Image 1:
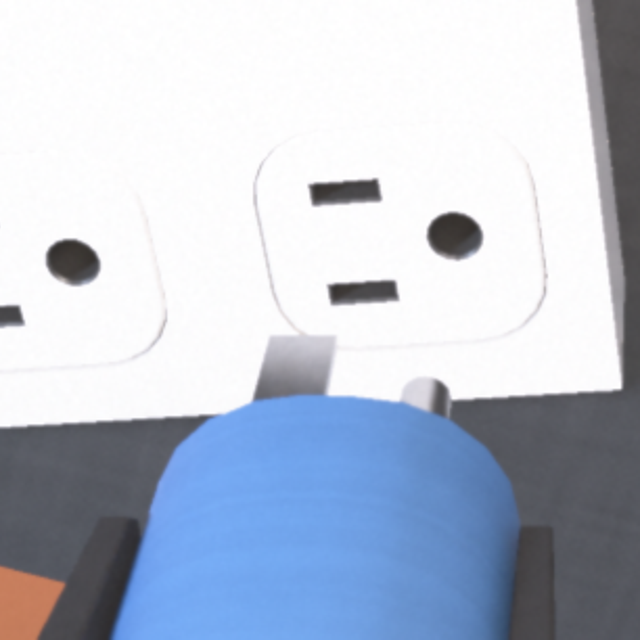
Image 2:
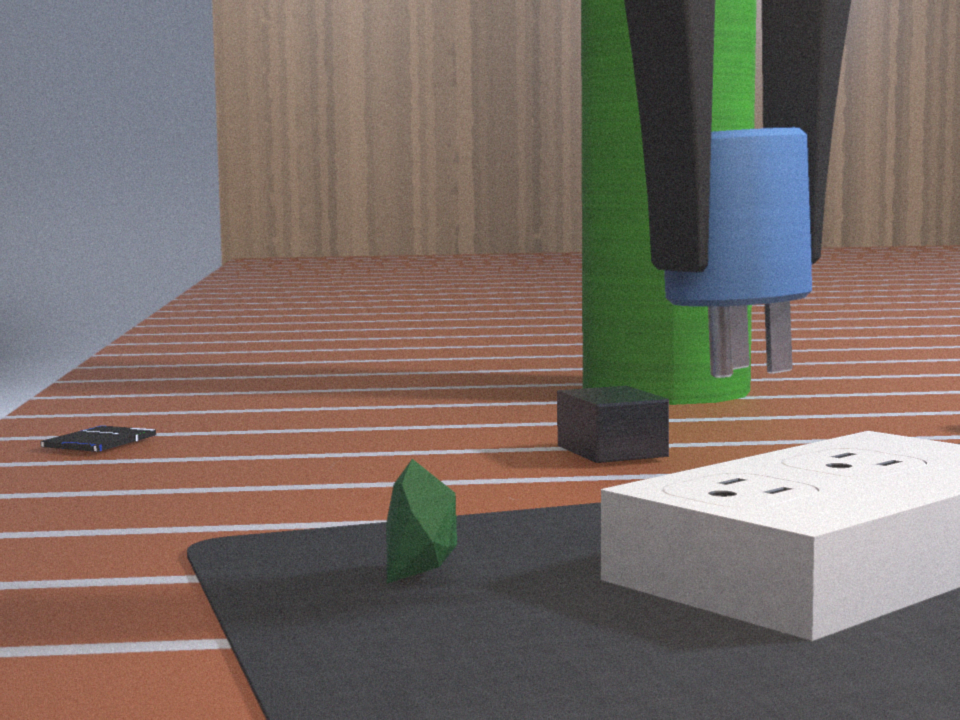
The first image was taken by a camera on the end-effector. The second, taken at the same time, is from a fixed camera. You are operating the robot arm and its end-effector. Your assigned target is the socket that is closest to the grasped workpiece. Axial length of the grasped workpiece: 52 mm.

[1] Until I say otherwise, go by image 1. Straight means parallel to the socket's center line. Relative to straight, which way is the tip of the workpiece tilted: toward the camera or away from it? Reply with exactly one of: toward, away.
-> toward
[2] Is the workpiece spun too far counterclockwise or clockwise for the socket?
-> Clockwise
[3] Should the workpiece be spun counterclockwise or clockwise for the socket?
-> Counterclockwise
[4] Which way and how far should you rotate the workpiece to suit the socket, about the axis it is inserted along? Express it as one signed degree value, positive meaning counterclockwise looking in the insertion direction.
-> +5°
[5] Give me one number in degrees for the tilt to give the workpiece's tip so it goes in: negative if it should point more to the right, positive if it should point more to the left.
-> -2°
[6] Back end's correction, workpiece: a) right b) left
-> b
